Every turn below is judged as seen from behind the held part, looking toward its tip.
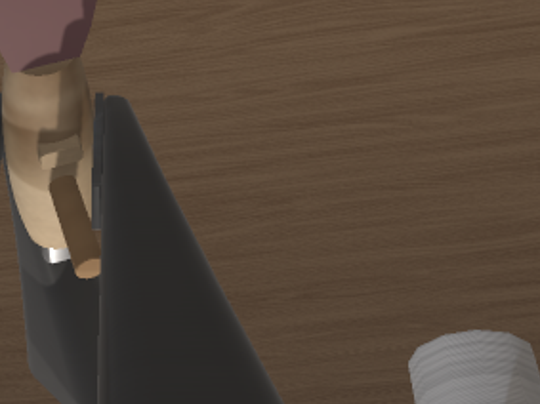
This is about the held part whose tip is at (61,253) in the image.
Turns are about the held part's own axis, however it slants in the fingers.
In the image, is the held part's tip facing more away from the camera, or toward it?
away
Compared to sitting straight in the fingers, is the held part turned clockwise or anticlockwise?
anticlockwise
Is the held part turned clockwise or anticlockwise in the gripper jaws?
anticlockwise
